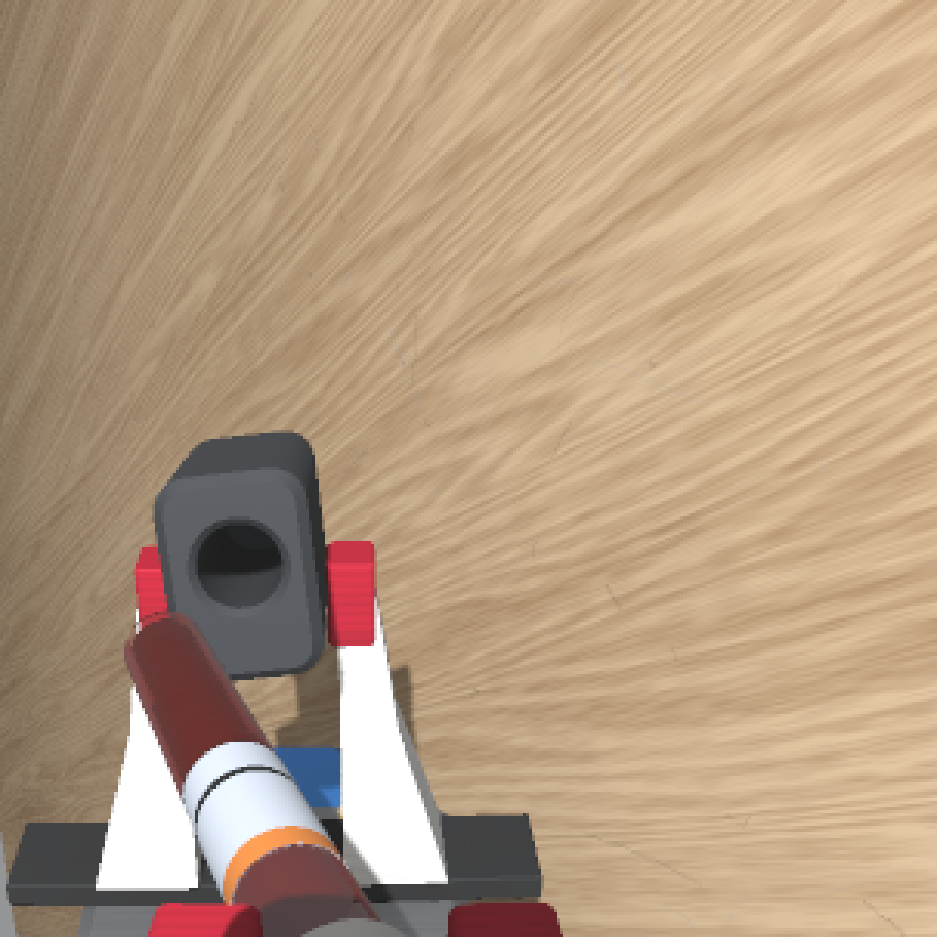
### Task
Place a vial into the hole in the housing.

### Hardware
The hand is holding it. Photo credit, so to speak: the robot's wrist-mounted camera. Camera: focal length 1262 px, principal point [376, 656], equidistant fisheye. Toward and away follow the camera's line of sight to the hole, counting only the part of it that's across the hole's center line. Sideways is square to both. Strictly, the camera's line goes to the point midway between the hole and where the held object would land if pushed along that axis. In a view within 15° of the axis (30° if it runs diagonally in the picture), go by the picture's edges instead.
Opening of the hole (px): [238, 568]
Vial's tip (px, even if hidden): [163, 648]
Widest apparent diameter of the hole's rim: 88 px
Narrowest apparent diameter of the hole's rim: 85 px
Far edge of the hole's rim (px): [222, 607]
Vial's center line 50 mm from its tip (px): [238, 795]
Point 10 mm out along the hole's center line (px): [233, 583]
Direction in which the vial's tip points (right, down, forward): [-0.32, -0.33, 0.89]
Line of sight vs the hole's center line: 15.3°
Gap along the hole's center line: 31 mm
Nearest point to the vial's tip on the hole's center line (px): [220, 621]
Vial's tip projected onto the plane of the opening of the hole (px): [189, 591]
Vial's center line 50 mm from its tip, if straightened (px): [100, 788]
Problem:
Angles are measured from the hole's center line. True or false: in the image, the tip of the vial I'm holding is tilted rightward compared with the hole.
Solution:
False
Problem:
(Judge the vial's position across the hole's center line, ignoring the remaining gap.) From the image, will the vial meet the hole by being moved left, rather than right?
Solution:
No
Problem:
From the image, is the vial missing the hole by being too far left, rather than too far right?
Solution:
Yes
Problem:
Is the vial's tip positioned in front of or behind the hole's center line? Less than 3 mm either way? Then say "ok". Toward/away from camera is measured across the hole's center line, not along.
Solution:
Behind
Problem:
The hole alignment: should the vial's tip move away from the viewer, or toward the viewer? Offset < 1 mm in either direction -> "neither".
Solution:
Toward
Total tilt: 17.8°
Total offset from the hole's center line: 9 mm
